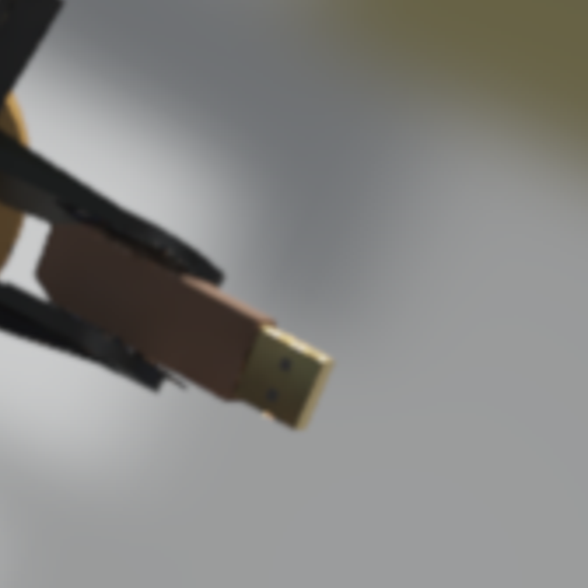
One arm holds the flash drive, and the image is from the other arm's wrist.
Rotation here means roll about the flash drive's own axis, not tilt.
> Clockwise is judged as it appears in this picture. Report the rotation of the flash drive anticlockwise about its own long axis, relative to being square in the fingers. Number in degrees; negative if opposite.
+19
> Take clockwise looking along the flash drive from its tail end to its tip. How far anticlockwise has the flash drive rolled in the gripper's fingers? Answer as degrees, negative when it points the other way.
-19
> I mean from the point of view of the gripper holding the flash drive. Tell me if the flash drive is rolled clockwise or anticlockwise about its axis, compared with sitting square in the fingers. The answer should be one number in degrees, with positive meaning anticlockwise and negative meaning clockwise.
-19
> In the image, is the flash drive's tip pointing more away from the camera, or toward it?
toward
